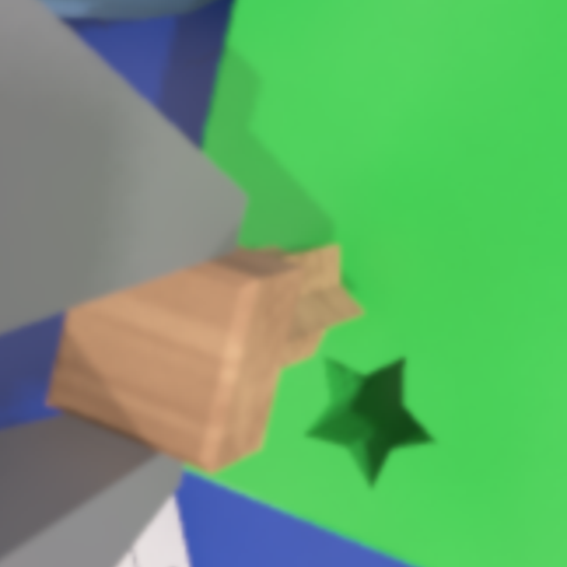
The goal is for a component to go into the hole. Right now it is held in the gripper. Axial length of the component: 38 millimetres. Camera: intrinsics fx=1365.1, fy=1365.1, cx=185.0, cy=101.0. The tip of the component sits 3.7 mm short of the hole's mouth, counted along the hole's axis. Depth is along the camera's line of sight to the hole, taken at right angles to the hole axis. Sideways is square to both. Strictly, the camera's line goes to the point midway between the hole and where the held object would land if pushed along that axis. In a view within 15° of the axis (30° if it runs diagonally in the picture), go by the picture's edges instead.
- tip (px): [309, 294]
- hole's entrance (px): [367, 415]
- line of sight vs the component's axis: 23 degrees
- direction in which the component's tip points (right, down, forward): [0.45, 0.01, 0.89]
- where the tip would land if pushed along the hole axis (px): [321, 290]
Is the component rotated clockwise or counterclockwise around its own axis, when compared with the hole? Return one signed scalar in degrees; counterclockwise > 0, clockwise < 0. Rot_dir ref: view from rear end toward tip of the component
0
